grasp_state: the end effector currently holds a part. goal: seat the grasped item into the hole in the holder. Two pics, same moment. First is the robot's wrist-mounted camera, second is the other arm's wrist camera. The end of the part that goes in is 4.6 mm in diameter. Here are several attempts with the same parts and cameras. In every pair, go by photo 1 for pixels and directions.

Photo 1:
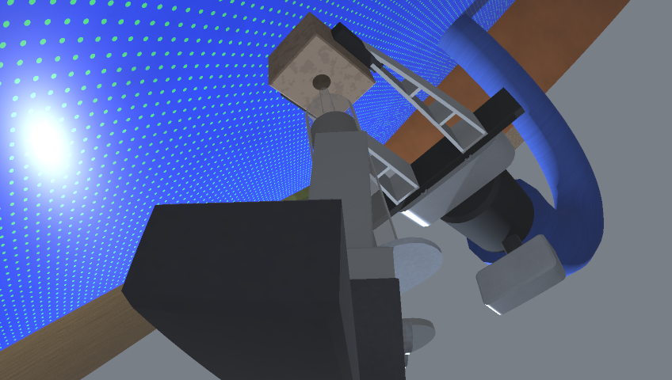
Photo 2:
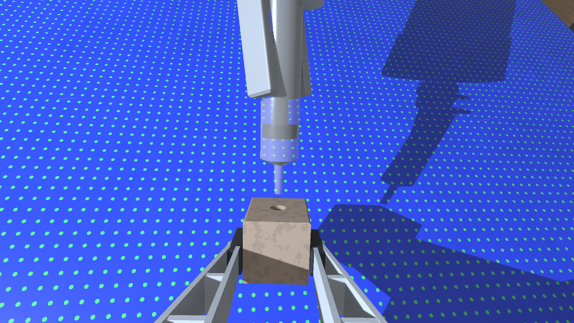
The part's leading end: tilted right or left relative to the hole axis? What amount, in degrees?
0°
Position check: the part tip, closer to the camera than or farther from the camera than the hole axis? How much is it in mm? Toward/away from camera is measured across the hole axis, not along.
0.0 mm
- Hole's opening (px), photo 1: (321, 82)

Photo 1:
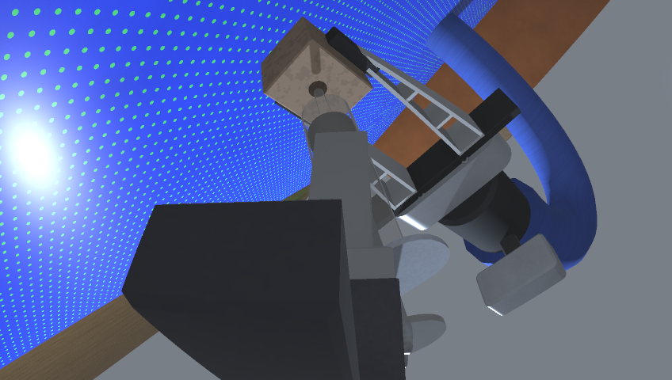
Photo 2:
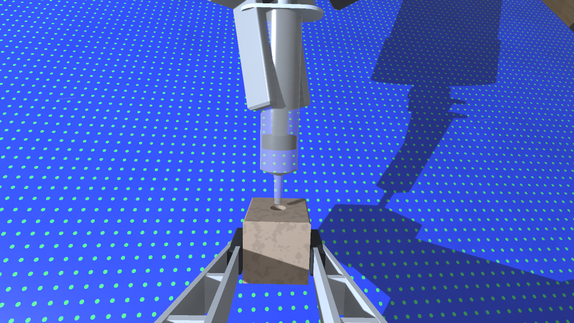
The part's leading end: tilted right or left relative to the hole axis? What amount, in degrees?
0°
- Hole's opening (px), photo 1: (317, 89)
